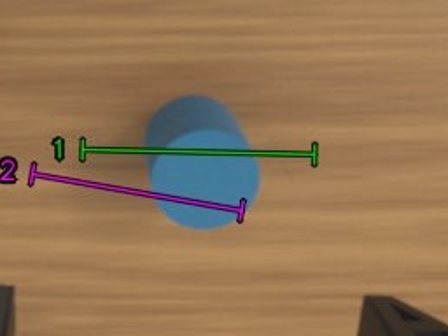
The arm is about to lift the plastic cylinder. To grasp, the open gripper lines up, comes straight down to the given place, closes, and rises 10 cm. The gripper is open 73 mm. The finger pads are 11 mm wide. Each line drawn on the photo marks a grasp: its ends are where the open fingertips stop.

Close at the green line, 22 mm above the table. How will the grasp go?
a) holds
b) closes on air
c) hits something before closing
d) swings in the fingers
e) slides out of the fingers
a
